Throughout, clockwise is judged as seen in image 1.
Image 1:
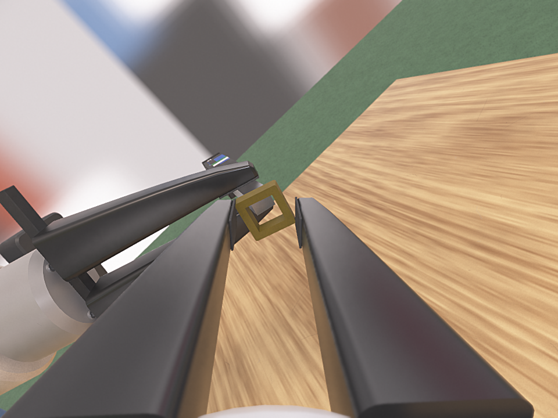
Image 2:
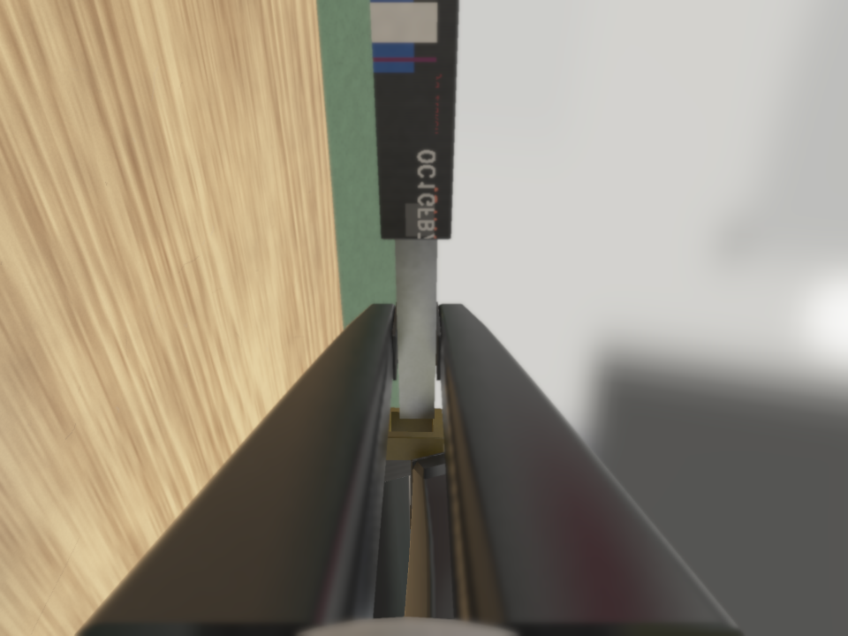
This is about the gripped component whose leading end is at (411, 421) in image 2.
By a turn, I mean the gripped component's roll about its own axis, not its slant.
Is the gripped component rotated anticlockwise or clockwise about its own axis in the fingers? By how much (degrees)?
Anticlockwise, 26.3°
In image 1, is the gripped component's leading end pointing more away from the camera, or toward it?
Away
